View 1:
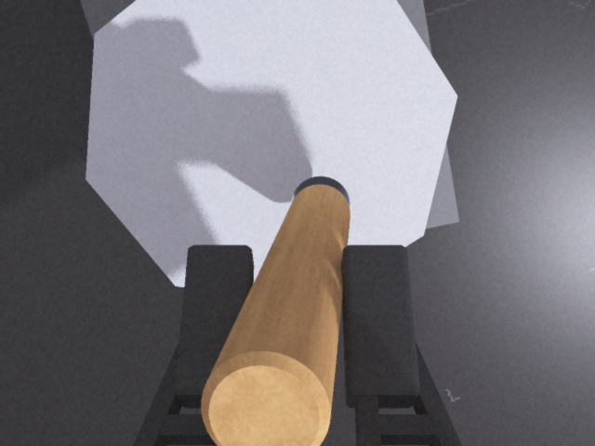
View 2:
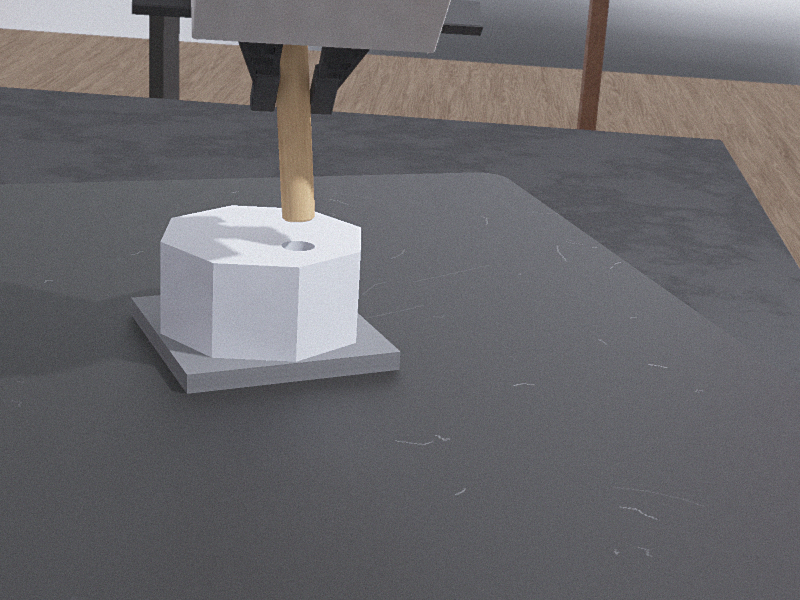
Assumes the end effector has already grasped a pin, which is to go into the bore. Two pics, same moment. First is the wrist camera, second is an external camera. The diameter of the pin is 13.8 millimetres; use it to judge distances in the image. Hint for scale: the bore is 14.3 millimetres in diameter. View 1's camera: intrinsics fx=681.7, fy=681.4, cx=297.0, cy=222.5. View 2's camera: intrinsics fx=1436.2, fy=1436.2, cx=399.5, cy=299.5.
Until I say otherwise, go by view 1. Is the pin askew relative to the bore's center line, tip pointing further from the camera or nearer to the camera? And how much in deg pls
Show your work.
If it were straight, the pin would be seen about 19° from end-on
It's seen about 15° from end-on
Its rear end leans 19 - 15 = 4° nearer to the camera, so its tip points further from the camera
Answer: further, 4°

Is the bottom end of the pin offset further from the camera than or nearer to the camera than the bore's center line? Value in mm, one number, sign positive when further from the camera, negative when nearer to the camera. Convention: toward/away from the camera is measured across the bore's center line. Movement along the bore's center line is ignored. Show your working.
View 1: tip at [320, 213], bore at [320, 204]
View 2: tip at [298, 219], bore at [298, 245]
Let g be the gap along the axis, d the offset away from view 1's camera, and s the offset to the right in view 1
s ≈ 0.0 mm
In view 1 it looks 2.0 mm out along the axis: 0.31 g + 0.95 d = 2.0
In view 2 it looks 11.1 mm out along the axis: 0.95 g - 0.3 d + 0.04 s = 11.1
Solving: g = 11.2 mm, d = -1.5 mm
Answer: -1.5

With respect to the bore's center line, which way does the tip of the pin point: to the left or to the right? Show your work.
Tip at [320, 213]
50 mm back along its center line: [298, 290]
If it were straight, that would be at [320, 314]
The difference has a component of 21.4 px to the left
At about 6.33 px/mm, that's 21.4 / 6.33 = 3.4 mm
Its rear end leans asin(3.4 / 50) = 4° that way, so its tip points to the right
Answer: right

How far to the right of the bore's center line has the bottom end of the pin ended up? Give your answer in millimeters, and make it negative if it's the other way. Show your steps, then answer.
Tip at [320, 213], bore at [320, 204]
Gap along the axis ≈ 11.2 mm
Pushed straight in, it lands at [320, 198]
Its miss has a component of 0.2 px to the left
Scale that way ≈ 4.11 px/mm
Offset = 0.2 / 4.11 = 0.0 mm
Answer: 0.0

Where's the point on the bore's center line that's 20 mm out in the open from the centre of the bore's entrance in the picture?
[320, 233]

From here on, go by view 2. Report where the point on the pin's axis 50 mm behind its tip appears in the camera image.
[293, 100]

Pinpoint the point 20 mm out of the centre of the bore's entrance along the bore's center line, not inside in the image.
[299, 200]

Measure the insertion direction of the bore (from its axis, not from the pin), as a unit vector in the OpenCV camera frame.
[-0.06, 0.94, 0.34]

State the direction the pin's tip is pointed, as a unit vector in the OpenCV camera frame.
[0.02, 0.96, 0.27]

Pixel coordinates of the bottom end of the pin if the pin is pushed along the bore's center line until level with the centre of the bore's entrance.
[297, 244]

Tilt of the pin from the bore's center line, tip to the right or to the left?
right

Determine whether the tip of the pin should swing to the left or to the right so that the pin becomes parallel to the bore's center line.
left
